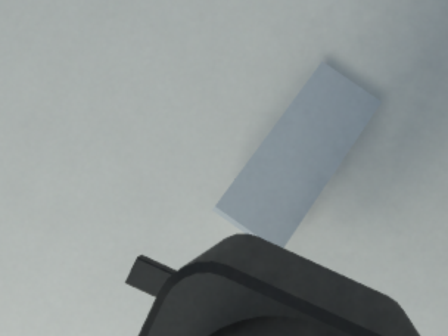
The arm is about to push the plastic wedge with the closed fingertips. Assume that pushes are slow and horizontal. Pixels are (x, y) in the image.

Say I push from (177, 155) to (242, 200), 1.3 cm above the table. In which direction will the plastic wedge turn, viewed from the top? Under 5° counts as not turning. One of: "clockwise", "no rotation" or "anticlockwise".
anticlockwise
